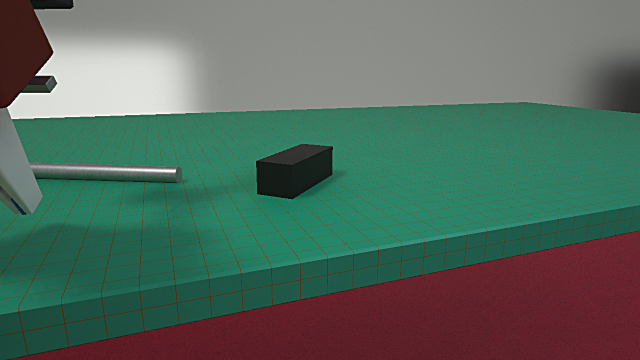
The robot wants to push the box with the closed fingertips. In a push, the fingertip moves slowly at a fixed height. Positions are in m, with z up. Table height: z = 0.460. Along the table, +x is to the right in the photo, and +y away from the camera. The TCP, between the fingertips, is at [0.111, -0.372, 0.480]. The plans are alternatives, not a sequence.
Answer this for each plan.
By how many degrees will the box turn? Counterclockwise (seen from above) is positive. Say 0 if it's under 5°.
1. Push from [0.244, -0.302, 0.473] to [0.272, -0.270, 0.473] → 0
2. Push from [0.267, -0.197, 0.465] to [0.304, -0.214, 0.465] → -21
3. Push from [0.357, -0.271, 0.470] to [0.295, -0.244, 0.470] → -15
